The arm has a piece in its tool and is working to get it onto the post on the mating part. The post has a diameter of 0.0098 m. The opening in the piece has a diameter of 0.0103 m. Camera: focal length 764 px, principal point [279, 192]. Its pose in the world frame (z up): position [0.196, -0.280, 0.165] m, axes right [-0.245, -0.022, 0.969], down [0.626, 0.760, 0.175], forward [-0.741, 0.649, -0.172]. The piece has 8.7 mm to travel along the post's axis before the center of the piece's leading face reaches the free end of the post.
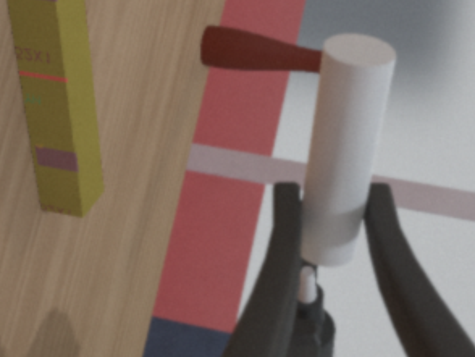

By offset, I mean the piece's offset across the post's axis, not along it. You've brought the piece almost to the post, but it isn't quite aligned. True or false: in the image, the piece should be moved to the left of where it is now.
True

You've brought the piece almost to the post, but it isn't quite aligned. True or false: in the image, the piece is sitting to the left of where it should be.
False

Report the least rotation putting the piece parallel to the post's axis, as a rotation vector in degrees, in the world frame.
[2, 0, 11]

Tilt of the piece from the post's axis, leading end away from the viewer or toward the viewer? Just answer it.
toward

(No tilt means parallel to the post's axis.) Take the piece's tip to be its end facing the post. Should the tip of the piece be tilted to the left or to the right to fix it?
The tip should be tilted to the right.

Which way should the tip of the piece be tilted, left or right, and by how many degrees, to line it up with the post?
Right, 4 degrees

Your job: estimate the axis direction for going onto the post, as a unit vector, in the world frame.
[-0.10, 0.99, -0.02]

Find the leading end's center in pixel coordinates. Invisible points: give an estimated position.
[325, 247]

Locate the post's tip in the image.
[307, 271]

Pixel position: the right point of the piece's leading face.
[355, 251]

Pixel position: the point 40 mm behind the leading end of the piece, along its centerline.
[352, 92]

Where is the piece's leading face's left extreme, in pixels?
[295, 243]

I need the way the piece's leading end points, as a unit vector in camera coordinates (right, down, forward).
[-0.10, 0.80, 0.59]

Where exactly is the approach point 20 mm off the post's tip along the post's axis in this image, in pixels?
[311, 214]

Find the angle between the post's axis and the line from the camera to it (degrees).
38°
